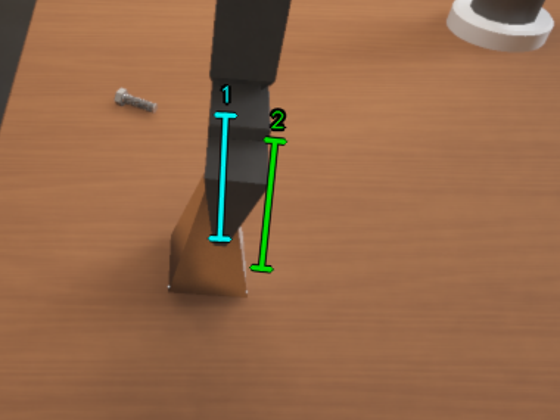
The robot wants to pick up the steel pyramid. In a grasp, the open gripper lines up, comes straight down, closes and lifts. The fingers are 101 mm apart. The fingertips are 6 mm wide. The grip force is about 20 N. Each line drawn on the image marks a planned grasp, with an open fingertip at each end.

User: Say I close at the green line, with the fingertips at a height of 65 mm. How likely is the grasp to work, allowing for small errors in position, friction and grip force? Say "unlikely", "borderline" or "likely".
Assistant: unlikely
